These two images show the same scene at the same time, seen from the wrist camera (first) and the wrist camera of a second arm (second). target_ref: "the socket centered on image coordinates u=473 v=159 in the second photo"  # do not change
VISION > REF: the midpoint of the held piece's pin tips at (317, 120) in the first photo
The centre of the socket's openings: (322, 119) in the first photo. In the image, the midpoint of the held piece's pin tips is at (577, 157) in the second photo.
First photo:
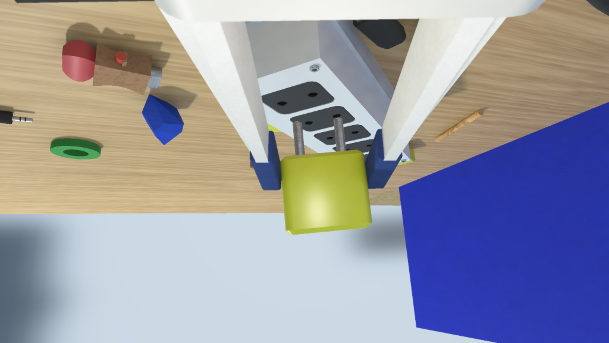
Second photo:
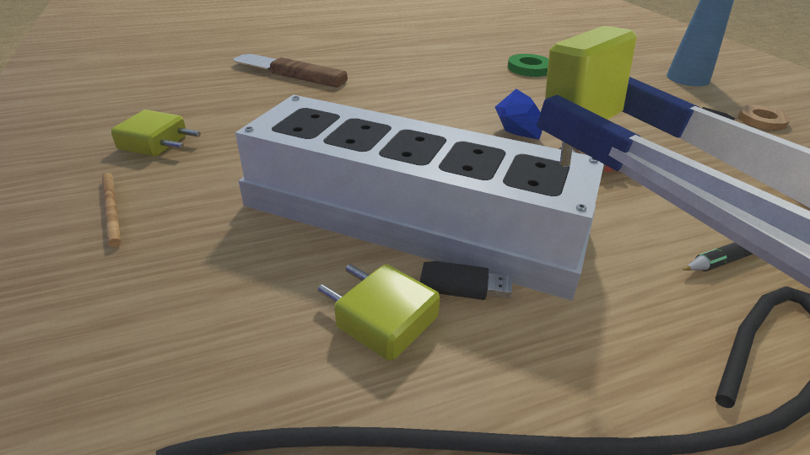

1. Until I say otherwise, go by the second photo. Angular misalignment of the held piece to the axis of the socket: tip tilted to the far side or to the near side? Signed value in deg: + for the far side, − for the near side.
-1.4
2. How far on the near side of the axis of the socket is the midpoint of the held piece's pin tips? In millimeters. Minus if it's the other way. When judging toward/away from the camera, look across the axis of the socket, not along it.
+25
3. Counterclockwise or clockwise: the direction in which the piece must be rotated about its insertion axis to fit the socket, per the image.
counterclockwise
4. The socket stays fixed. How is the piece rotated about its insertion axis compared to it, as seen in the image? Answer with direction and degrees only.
clockwise 26.5 degrees
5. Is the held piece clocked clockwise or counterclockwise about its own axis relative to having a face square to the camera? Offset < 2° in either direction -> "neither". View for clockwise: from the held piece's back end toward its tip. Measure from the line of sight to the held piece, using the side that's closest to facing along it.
Clockwise
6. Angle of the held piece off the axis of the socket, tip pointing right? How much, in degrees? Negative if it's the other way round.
+5.7
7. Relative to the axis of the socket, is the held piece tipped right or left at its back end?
Left
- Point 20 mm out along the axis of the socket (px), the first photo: (325, 150)
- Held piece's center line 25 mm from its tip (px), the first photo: (322, 173)
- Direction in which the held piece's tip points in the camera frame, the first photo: [-0.09, -0.98, 0.17]
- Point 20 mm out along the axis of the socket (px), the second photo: (477, 124)
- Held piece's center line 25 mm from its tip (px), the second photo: (585, 102)
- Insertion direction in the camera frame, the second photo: [-0.02, 0.80, 0.60]
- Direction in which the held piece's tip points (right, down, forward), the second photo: [0.06, 0.82, 0.56]
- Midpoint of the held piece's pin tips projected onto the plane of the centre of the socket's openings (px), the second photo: (566, 201)
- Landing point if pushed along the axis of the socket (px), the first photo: (314, 76)
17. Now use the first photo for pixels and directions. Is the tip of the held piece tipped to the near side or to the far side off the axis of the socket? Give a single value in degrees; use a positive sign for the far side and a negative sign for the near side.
-5.6
